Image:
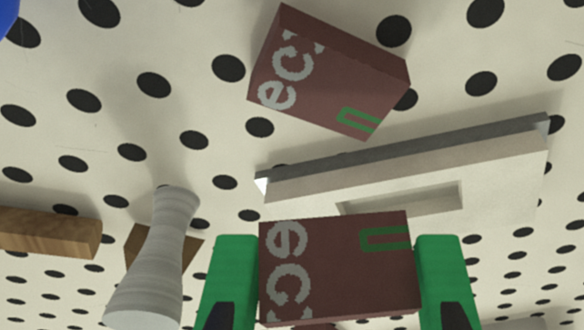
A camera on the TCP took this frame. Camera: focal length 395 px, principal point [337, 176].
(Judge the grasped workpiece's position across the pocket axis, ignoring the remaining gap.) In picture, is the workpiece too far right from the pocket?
No
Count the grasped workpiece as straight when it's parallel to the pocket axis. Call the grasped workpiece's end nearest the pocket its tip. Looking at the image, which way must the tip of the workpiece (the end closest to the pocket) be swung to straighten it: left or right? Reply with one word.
right
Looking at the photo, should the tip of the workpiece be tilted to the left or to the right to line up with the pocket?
To the right.
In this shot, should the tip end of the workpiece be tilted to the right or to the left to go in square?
It should be tilted to the right.
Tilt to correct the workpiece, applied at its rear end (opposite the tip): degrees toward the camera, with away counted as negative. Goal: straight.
14°
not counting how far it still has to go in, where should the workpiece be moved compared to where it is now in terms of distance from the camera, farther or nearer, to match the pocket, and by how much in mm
farther, 31 mm
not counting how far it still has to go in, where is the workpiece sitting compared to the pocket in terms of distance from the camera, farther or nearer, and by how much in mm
nearer, 31 mm
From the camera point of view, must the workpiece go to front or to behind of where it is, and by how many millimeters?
To behind, 31 mm
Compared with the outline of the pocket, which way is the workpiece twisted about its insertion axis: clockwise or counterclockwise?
It's twisted clockwise.
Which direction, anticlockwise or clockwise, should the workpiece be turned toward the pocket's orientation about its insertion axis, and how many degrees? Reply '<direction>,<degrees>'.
anticlockwise,15
